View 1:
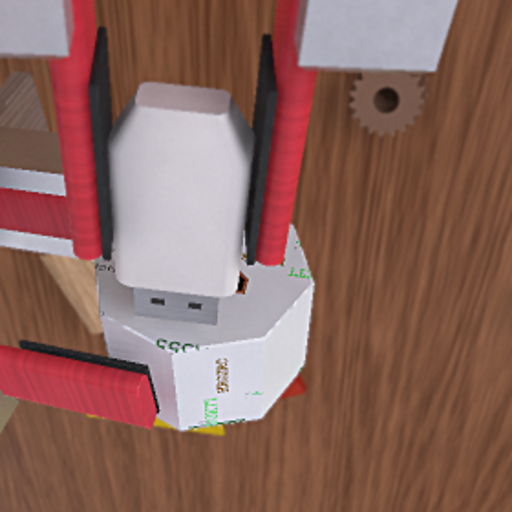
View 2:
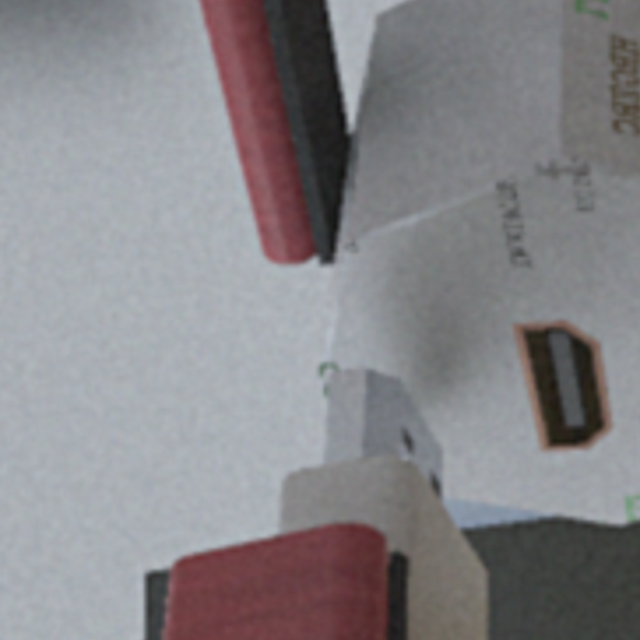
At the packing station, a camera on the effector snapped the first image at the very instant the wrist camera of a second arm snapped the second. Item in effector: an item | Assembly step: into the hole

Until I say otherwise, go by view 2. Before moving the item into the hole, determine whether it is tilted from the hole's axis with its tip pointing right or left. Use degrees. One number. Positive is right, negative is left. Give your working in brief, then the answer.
Tip at [393, 419]
10 mm back along its center line: [390, 537]
If it were straight, that would be at [383, 532]
The difference has a component of 6.6 px right
At about 14.49 px/mm, that's 6.6 / 14.49 = 0.5 mm
Its tail end leans asin(0.5 / 10) = 3° that way, so its tip points left
=> -3
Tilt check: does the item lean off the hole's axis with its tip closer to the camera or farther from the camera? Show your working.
Tip at [393, 419]
10 mm back along its center line: [390, 537]
If it were straight, that would be at [383, 532]
The difference has a component of 5.5 px farther from the camera
At about 7.68 px/mm, that's 5.5 / 7.68 = 0.7 mm
Its tail end leans asin(0.7 / 10) = 4° that way, so its tip points closer to the camera
=> Closer
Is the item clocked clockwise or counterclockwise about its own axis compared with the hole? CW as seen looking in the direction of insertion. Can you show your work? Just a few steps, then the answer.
Across its tip, its midline runs from [364, 423] to [423, 414]
Matched to the hole, that would run from [363, 421] to [424, 416]
So it's rolled about 7° counterclockwise
=> Counterclockwise
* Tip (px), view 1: [177, 312]
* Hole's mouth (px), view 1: [206, 276]
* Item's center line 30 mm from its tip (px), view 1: [181, 158]
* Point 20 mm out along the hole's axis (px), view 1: [201, 185]
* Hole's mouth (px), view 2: [567, 389]
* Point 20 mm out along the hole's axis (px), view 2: [565, 618]
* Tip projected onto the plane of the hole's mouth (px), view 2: [397, 383]
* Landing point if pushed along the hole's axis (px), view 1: [178, 325]
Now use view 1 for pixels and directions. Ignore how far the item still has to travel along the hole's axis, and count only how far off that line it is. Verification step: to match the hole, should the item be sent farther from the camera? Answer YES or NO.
YES
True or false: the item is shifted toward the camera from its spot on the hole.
True
